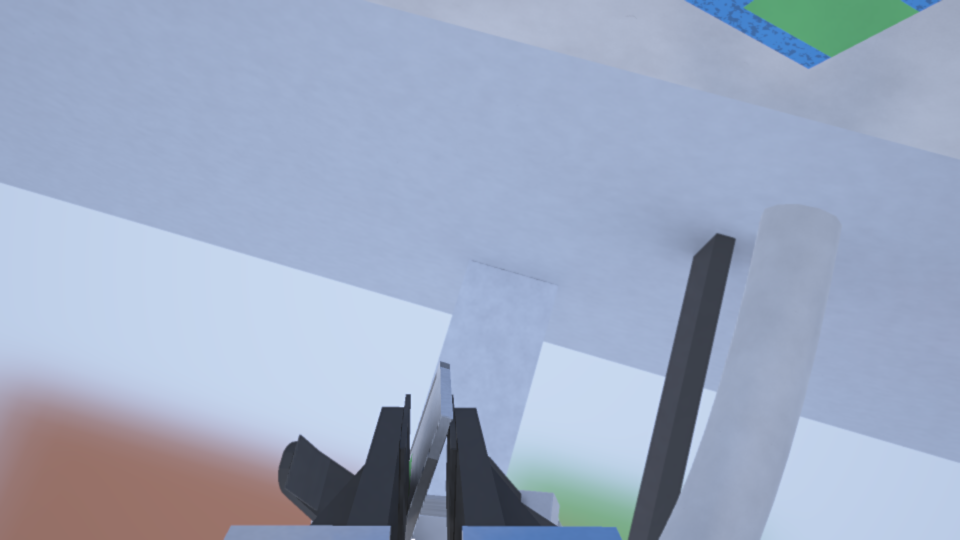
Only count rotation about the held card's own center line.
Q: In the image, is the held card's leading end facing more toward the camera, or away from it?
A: Away
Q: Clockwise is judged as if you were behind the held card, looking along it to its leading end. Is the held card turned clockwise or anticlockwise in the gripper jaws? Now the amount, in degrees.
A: Clockwise, 17 degrees
